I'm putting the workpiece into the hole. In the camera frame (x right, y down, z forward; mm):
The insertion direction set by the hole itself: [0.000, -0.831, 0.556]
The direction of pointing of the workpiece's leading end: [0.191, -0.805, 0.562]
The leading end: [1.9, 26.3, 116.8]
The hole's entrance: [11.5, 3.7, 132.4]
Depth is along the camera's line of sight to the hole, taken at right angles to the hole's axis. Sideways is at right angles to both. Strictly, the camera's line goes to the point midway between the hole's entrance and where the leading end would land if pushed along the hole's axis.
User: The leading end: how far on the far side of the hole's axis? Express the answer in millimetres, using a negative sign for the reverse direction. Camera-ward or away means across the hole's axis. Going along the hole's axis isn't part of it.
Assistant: -1
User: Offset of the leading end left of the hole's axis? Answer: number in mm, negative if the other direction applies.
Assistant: 10
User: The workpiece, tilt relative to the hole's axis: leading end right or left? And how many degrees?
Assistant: Right, 11°
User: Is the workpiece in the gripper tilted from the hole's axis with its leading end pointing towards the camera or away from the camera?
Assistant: Away
